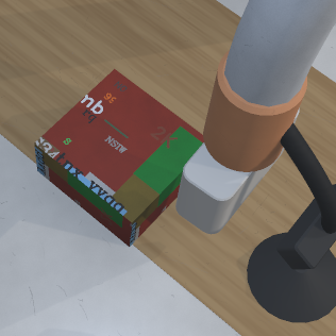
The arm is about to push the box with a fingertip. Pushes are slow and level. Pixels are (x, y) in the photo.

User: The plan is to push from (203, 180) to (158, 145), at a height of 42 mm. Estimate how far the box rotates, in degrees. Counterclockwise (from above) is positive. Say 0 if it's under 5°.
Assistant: 12
